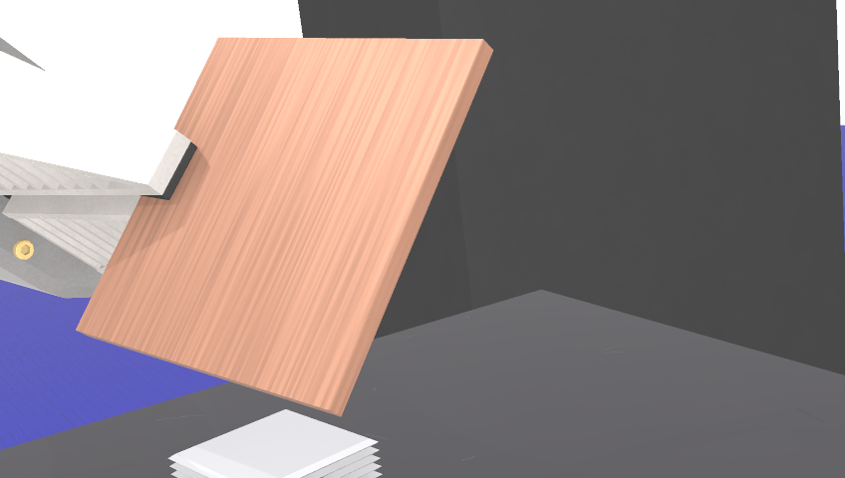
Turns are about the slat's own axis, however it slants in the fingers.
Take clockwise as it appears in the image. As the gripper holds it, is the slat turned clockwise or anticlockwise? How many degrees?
3° anticlockwise
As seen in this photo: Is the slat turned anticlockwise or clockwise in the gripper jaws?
Anticlockwise
